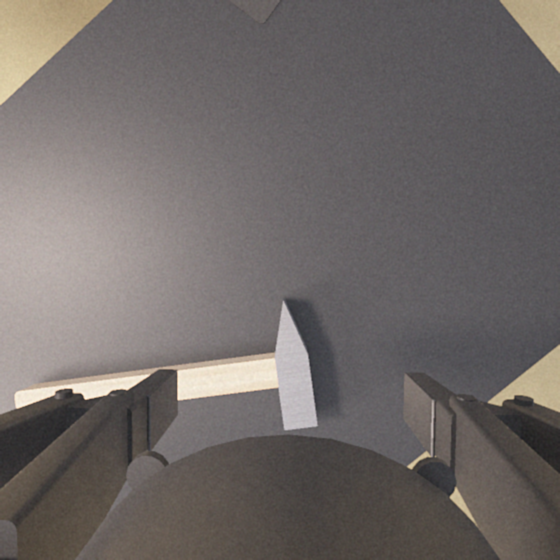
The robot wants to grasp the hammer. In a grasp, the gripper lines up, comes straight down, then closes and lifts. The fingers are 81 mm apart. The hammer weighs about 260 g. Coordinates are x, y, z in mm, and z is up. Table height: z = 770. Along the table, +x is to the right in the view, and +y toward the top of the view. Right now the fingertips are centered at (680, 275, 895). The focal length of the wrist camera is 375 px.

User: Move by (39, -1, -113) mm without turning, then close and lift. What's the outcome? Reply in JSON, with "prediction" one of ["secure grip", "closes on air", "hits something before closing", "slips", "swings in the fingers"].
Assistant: {"prediction": "hits something before closing"}
